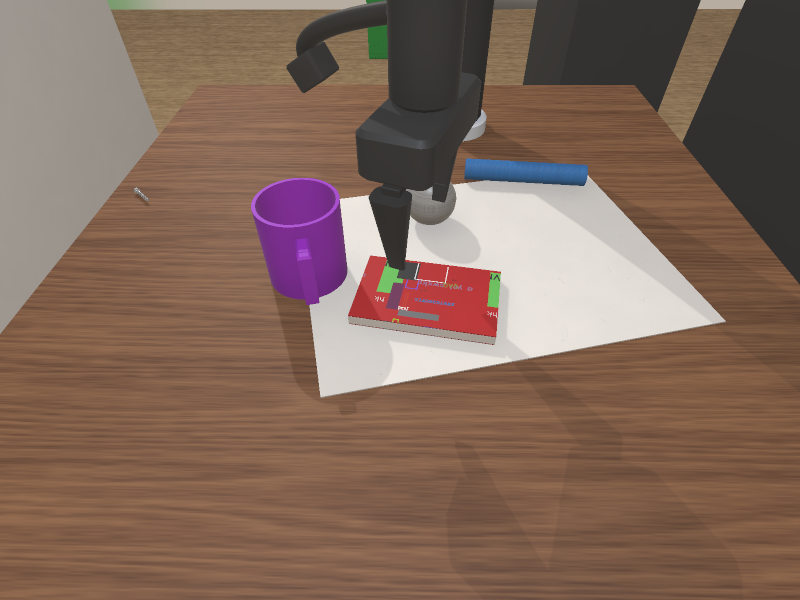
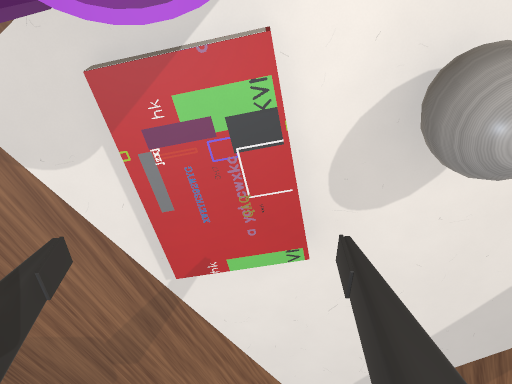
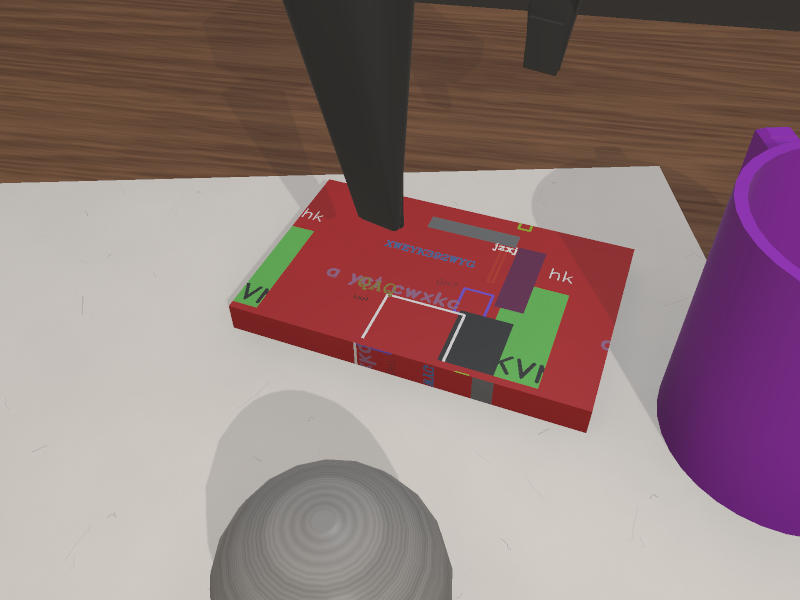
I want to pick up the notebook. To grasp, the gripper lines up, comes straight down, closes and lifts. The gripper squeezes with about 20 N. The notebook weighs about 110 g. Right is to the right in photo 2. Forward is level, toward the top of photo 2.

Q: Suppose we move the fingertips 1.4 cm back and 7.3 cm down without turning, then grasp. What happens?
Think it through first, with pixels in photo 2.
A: Open fingertips: (131, 179) and (310, 177)
Their height above the table: 0.6 cm
Way in: clear.
The fingers overlap it by 0.6 cm from their tips.
Width at the pads: 8.9 cm
Once gripped, the pads press on it about 10° from head-on.
Weight: about 110 g
Center of mass: (214, 174), 0.2 cm horizontally from the middle of where it's gripped
The pads can hold that.
Answer: It's held firmly, and lifts cleanly.
